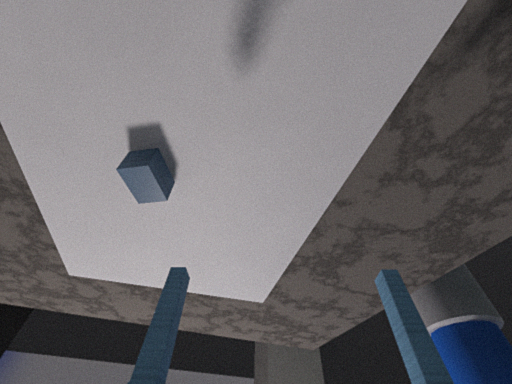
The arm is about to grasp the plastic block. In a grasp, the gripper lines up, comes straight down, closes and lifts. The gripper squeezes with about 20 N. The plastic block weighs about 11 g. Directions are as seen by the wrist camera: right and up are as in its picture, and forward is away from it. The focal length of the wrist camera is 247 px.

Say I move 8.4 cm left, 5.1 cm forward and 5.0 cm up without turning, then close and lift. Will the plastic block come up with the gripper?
Yes.

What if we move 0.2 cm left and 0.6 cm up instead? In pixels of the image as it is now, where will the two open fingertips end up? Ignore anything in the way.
[183, 261] and [373, 263]

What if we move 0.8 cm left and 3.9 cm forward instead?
[192, 252] and [334, 254]

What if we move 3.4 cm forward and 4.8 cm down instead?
[203, 333] and [350, 336]

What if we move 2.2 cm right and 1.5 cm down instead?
[235, 304] and [425, 307]

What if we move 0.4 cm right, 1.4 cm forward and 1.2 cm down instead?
[203, 287] and [373, 289]

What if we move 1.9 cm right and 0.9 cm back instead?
[225, 280] and [432, 282]

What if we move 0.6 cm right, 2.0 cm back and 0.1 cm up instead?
[190, 288] and [419, 291]
